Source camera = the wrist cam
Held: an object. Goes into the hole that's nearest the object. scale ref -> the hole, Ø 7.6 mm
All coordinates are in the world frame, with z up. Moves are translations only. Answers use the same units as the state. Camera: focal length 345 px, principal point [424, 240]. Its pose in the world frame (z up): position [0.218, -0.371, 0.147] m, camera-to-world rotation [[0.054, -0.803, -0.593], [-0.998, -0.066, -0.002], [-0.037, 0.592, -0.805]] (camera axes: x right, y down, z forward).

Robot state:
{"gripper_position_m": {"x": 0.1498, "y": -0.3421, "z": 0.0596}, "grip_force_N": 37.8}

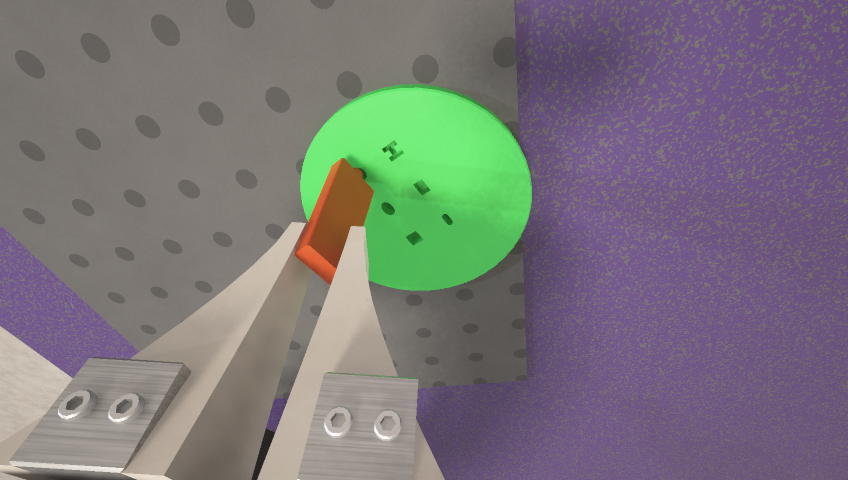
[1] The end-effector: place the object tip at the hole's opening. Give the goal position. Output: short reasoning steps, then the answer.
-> Now at {"x": 0.1498, "y": -0.3421, "z": 0.0596}
Move by {"x": -0.0012, "y": -0.0011, "z": -0.0021}
x: 0.1498 - 0.0012 = 0.1486
y: -0.3421 - 0.0011 = -0.3432
z: 0.0596 - 0.0021 = 0.0575
=> {"x": 0.1486, "y": -0.3432, "z": 0.0575}
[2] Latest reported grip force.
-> 37.8 N
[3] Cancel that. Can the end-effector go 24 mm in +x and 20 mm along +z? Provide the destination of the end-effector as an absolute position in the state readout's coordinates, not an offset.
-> {"x": 0.1738, "y": -0.3421, "z": 0.0796}
